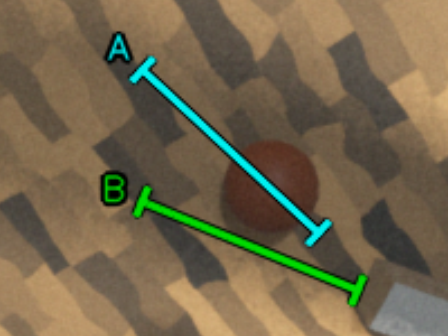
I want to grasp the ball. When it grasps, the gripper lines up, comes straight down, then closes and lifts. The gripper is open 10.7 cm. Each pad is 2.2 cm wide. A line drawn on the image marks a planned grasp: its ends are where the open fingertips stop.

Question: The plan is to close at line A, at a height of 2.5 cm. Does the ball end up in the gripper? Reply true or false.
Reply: true
